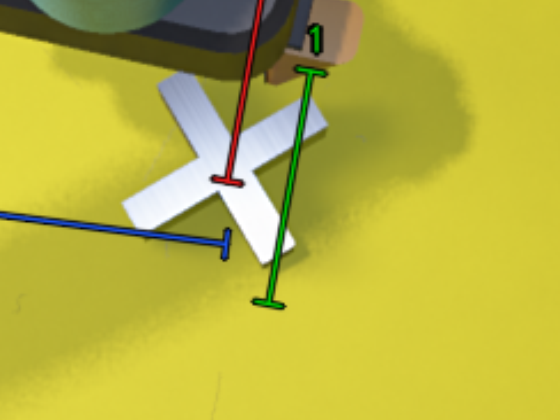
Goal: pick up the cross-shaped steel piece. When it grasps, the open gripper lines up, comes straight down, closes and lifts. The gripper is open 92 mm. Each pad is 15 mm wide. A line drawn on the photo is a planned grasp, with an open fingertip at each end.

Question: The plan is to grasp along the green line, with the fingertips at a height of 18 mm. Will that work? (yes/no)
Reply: yes
